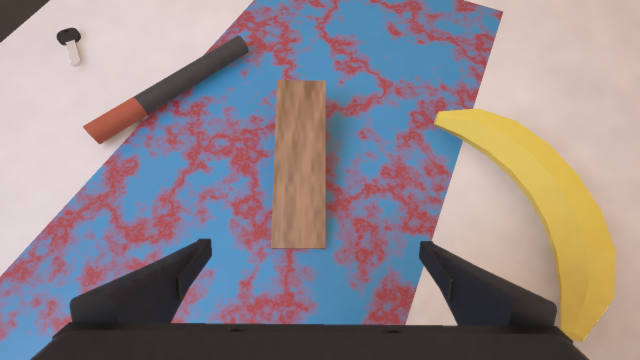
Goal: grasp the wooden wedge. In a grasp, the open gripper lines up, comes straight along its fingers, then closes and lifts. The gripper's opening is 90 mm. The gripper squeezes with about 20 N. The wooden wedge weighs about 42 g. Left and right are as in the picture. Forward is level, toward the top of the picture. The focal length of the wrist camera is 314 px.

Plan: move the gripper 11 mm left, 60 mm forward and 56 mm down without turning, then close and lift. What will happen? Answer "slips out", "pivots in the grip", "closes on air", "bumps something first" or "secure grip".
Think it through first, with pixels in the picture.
Open fingertips: (233, 182) and (365, 184)
Their height above the table: 9 mm
Way in: clear.
The fingers overlap it by 6 mm from their tips.
Width at the pads: 34 mm
Once gripped, the pads press on it head-on.
Weight: about 42 g
Center of mass: (301, 144)
The pads can hold that.
Answer: secure grip

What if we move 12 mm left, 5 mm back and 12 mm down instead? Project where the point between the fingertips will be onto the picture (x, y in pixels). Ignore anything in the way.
(290, 265)
